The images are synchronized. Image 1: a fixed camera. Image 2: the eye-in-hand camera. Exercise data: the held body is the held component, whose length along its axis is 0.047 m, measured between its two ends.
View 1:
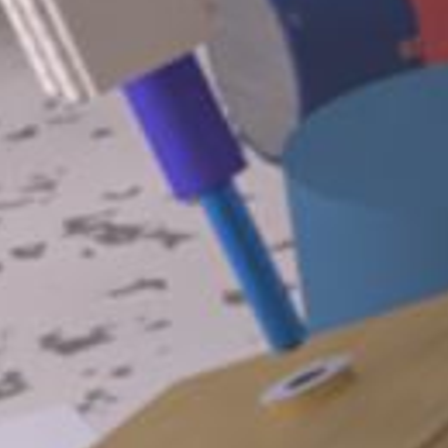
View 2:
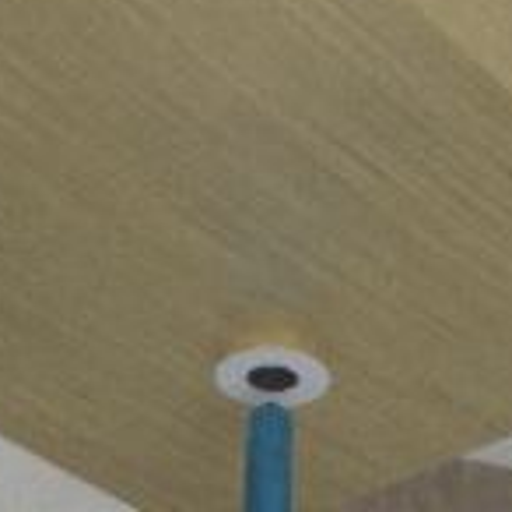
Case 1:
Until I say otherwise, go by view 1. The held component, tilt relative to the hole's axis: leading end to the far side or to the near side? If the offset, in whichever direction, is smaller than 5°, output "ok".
ok
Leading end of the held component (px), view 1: [292, 347]
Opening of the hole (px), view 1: [306, 378]
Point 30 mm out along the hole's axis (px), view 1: [173, 103]
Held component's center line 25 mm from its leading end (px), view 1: [181, 118]
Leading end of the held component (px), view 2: [271, 411]
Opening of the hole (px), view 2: [272, 378]
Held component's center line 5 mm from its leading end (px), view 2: [269, 461]
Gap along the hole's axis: 3.3 mm
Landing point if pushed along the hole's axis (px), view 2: [272, 379]
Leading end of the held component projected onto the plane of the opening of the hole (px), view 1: [307, 378]
